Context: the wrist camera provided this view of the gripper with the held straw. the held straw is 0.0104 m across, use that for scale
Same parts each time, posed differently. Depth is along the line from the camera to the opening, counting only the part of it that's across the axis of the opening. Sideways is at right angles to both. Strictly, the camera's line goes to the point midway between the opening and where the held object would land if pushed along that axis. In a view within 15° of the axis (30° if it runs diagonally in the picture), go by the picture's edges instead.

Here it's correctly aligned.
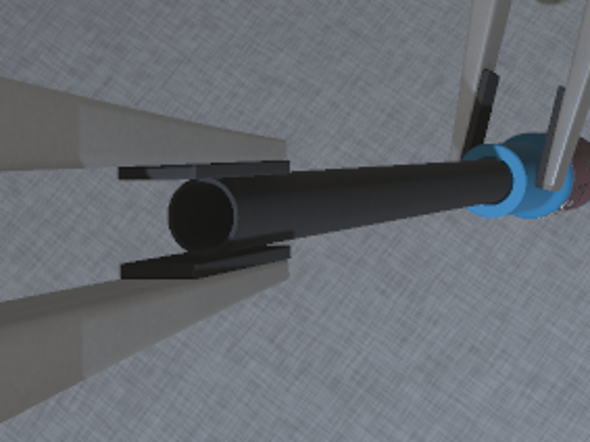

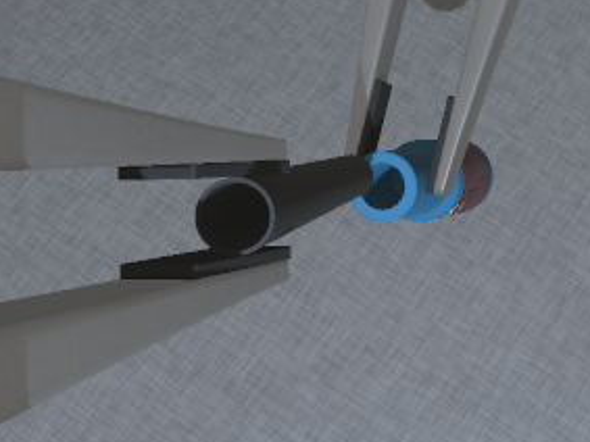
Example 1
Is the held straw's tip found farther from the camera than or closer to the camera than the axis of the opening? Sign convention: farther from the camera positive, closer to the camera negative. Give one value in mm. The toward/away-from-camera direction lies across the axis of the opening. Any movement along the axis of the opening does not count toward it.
+3.7
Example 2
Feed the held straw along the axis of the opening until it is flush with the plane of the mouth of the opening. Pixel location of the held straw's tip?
(366, 174)

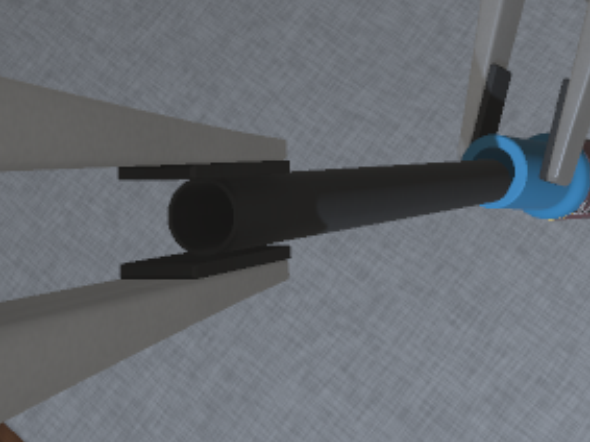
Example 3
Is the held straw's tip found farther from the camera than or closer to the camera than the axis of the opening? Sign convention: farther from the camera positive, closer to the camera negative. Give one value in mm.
+0.1
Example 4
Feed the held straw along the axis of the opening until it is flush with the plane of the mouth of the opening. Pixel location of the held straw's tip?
(491, 180)

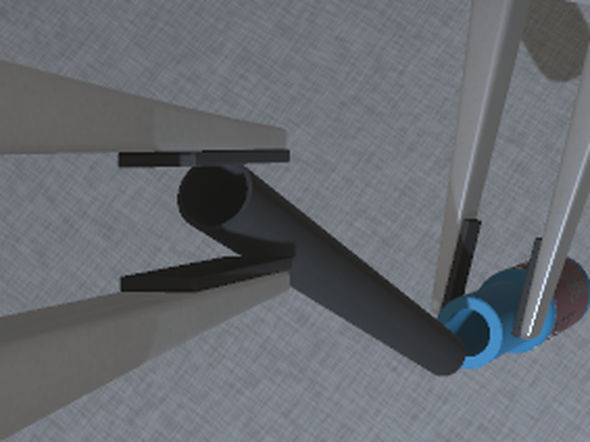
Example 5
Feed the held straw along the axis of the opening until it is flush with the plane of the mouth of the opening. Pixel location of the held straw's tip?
(467, 342)

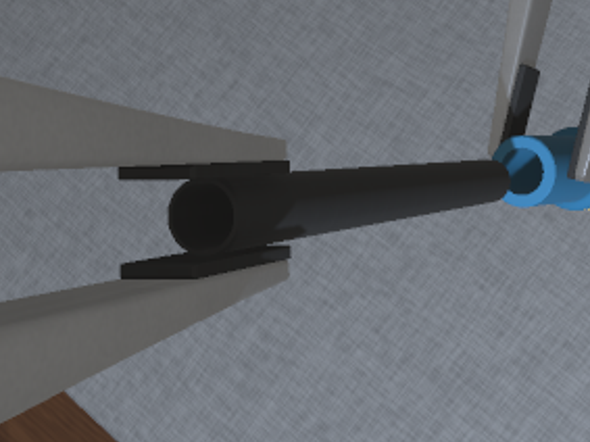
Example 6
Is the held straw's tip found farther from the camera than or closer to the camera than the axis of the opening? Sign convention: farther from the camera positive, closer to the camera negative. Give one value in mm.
+3.2
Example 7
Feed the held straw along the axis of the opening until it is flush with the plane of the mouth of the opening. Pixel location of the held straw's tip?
(510, 179)

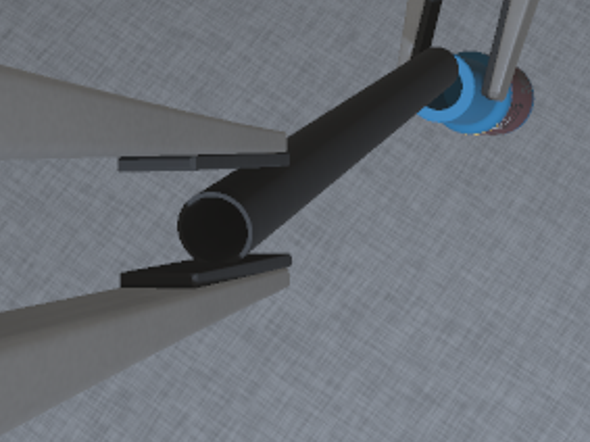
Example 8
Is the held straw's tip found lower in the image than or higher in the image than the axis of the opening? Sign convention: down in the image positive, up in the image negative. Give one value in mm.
-3.8
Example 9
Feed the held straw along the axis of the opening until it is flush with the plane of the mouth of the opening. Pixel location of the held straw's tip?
(448, 71)

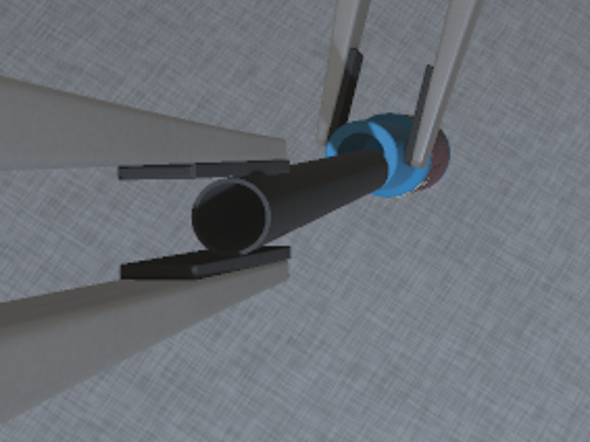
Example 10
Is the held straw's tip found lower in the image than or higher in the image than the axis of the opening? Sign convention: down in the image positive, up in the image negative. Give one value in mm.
+3.3
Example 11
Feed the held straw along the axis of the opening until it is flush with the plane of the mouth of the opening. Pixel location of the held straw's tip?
(369, 170)

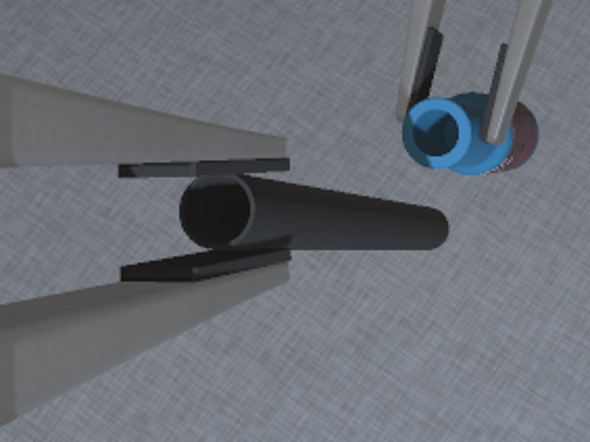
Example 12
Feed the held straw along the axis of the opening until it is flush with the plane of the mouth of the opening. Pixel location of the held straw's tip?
(438, 225)
